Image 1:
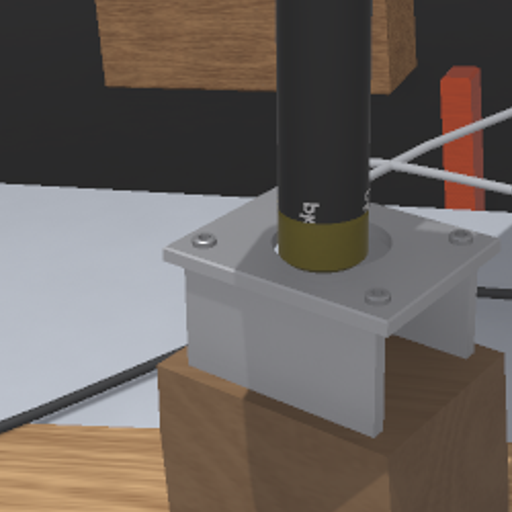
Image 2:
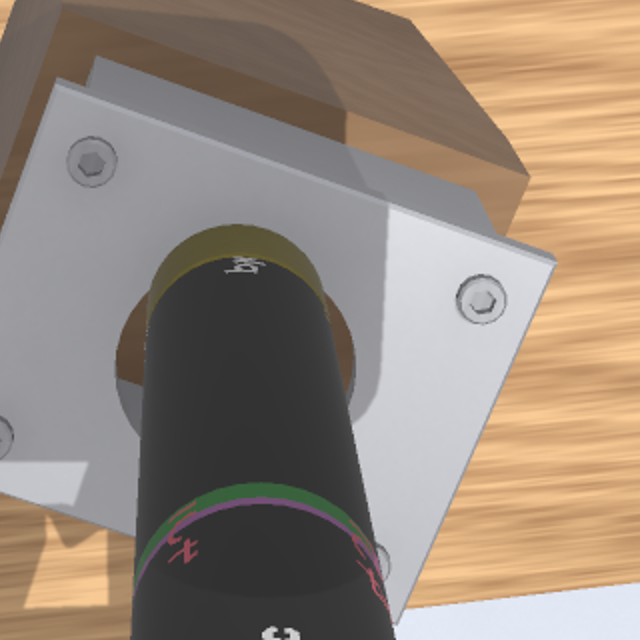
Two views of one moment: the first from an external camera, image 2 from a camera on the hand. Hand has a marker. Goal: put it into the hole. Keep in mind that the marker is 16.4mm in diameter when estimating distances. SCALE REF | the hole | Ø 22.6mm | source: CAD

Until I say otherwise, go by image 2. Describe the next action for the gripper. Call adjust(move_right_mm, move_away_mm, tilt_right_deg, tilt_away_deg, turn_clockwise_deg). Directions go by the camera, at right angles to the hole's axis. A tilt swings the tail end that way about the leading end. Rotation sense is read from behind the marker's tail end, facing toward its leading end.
adjust(-0.5, 6.5, 0, 0, 0)
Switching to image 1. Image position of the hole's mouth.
[331, 241]
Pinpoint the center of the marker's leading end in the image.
[323, 255]
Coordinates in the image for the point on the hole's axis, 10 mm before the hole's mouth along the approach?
[332, 191]
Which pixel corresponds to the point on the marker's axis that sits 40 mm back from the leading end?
[323, 44]
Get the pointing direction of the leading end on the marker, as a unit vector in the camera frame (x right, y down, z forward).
[0.00, 0.94, 0.35]
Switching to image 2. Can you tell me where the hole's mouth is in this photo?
[235, 370]
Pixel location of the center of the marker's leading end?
[236, 305]
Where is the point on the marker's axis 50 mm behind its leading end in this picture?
[256, 570]
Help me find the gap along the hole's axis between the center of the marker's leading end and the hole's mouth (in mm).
0 mm
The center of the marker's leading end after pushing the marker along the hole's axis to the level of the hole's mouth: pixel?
[236, 304]
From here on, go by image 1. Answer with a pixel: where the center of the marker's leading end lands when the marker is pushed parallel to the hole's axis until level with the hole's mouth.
[323, 256]
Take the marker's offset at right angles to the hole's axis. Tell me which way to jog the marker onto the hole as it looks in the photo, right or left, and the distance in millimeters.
Right, 2 millimeters
